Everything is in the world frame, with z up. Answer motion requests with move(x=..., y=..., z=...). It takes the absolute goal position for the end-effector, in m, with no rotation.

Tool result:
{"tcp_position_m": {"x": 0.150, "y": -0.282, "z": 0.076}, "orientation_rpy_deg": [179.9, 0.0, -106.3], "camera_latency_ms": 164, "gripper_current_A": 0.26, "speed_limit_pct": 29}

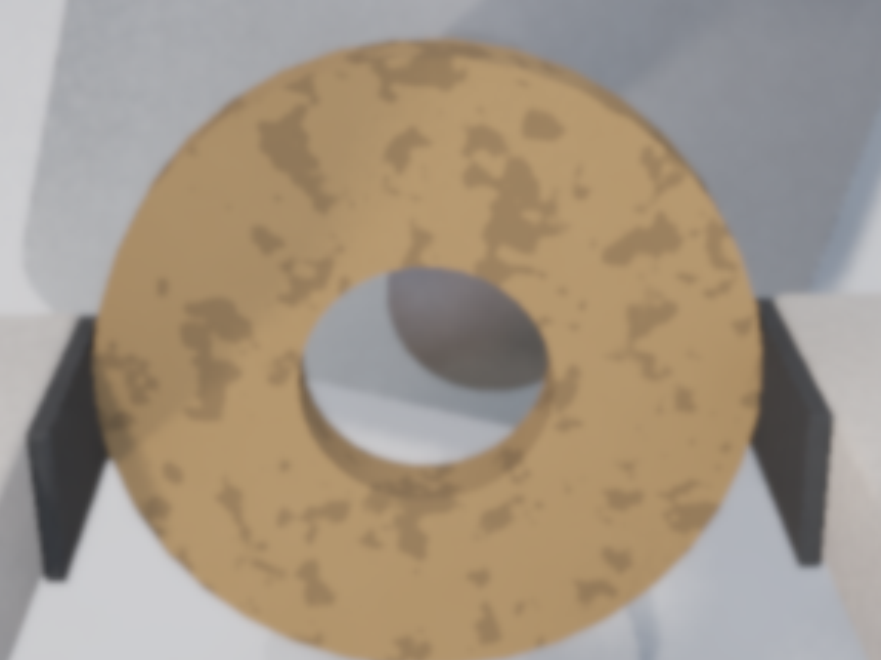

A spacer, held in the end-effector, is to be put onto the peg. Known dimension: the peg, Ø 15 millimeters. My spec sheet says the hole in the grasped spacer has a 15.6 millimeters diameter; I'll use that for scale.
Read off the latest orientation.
[179.9, 0.0, -106.3]
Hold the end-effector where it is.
move(x=0.150, y=-0.282, z=0.076)
